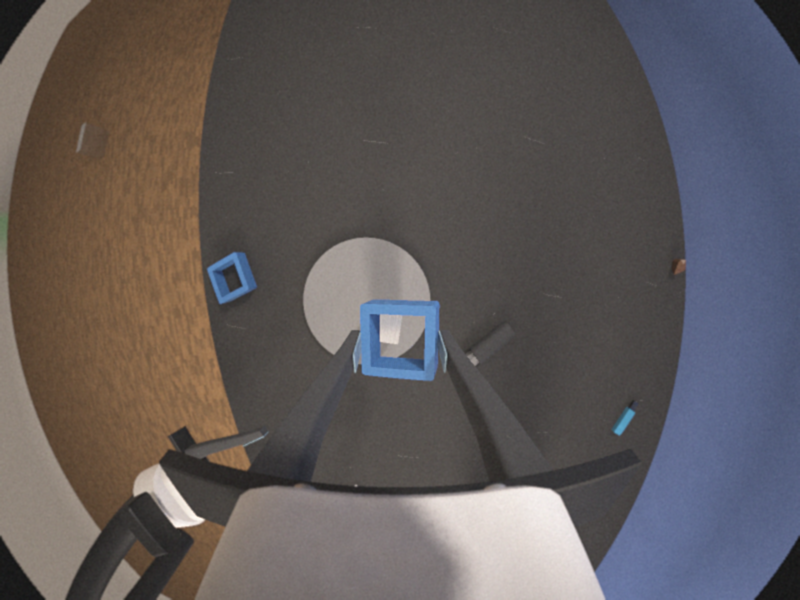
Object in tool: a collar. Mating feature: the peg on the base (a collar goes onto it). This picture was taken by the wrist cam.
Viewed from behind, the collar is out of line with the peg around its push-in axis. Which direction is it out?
Counterclockwise
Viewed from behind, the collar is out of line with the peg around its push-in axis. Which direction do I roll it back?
Clockwise
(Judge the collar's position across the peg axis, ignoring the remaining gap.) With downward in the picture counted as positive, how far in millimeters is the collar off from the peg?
-5.9 mm
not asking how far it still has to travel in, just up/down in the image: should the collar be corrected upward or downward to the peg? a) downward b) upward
a
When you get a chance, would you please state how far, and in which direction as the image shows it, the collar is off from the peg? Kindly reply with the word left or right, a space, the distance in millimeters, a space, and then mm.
right 12.2 mm
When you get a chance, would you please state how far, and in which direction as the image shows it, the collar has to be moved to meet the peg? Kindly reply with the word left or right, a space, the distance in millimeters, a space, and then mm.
left 12.2 mm
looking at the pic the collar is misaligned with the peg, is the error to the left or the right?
to the right
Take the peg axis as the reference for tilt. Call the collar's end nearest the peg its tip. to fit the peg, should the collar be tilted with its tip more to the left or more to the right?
left
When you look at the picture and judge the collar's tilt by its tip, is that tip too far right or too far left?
The tip is too far right.
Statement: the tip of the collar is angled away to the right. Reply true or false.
true
